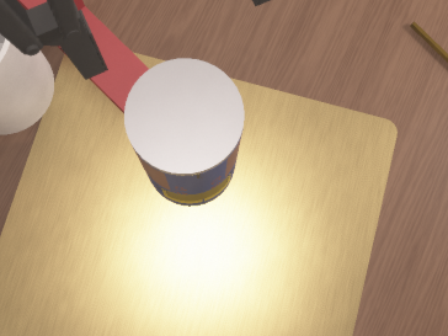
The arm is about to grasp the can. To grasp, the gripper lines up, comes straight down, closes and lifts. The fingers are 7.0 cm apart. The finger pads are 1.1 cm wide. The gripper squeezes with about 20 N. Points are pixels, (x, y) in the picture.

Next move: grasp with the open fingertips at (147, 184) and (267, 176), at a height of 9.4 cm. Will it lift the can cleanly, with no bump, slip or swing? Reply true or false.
false
